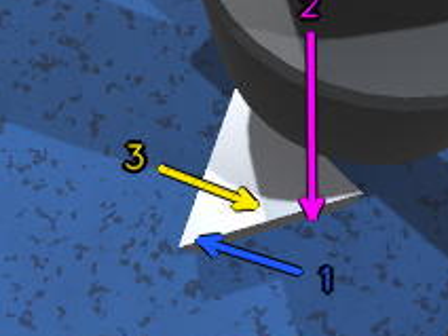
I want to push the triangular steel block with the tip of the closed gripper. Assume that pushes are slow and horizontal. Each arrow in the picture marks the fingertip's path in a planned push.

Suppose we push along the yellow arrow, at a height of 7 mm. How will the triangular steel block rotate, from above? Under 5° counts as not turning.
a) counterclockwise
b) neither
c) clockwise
a

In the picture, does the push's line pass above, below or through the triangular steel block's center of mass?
Below it

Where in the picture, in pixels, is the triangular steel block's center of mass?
(263, 177)

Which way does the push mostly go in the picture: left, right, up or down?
right

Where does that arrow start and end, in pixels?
From (161, 168) to (254, 204)
